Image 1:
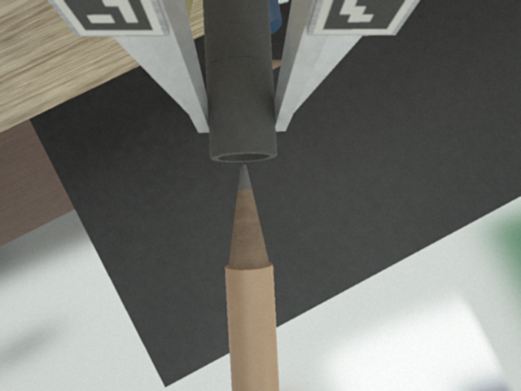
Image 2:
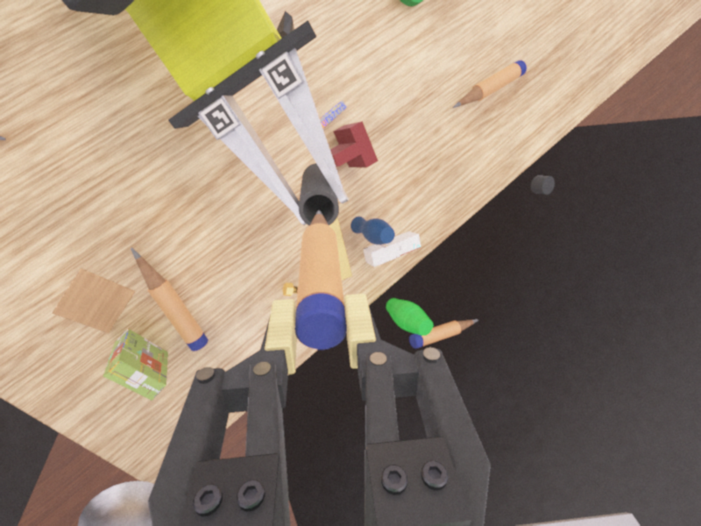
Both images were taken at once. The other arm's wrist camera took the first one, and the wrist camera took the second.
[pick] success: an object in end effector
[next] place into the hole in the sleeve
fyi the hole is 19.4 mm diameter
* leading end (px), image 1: (243, 164)
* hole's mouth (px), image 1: (243, 157)
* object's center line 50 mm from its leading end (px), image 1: (250, 298)
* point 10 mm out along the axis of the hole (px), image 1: (245, 184)
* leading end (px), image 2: (318, 212)
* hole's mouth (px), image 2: (318, 209)
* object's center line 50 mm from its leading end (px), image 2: (319, 250)
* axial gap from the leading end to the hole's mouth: 3 mm
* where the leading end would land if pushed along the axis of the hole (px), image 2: (318, 210)
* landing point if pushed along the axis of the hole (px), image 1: (243, 157)
